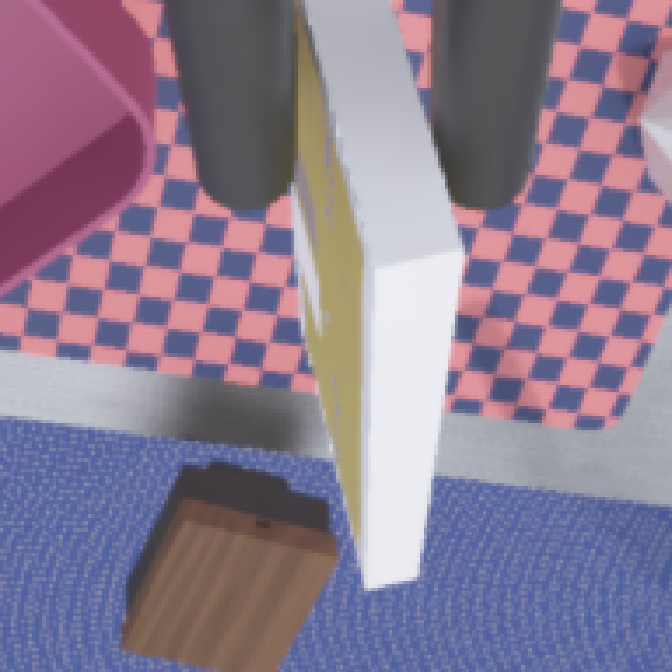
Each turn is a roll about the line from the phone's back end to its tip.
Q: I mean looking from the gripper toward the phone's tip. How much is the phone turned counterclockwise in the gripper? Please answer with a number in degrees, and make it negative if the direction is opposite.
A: 14

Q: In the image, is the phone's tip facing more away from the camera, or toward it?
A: Away
